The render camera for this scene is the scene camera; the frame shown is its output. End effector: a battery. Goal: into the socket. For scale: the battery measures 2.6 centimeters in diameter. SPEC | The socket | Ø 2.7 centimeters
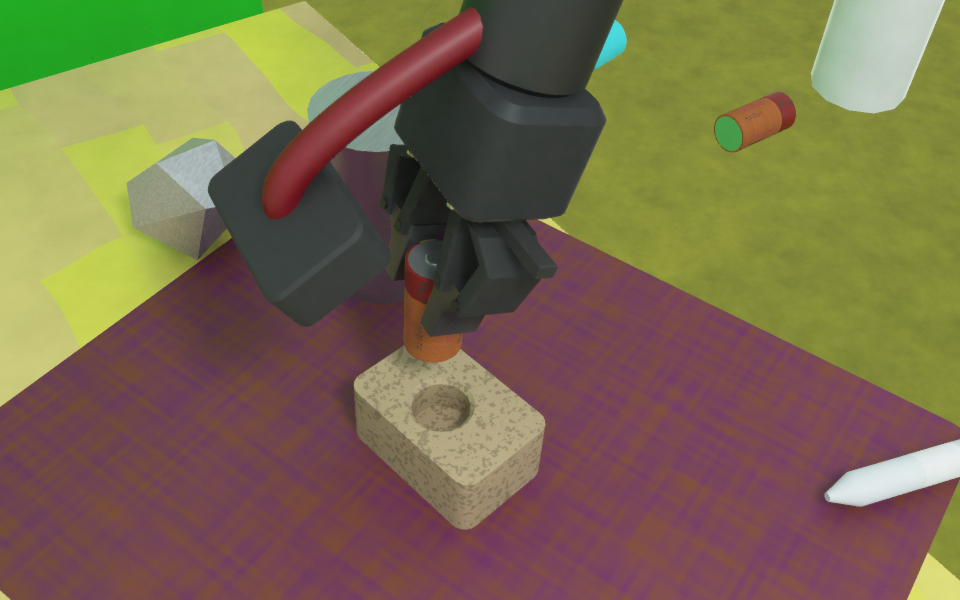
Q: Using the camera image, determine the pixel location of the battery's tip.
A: (432, 341)

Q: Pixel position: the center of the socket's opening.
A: (441, 404)

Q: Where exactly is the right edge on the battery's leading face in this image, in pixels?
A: (461, 342)

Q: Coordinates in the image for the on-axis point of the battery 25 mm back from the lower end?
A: (434, 301)

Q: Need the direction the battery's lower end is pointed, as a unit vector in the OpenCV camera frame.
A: [-0.06, 0.70, 0.71]

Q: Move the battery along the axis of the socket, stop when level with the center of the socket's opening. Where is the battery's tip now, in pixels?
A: (432, 379)

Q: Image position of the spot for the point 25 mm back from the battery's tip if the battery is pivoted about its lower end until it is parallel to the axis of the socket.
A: (433, 302)

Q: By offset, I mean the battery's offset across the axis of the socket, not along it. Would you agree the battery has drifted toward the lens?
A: No

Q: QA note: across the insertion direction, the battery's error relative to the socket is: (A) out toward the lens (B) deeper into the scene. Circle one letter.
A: B

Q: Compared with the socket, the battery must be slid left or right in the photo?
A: Right

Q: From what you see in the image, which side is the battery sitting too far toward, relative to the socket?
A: The left

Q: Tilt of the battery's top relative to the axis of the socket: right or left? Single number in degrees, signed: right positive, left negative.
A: 1
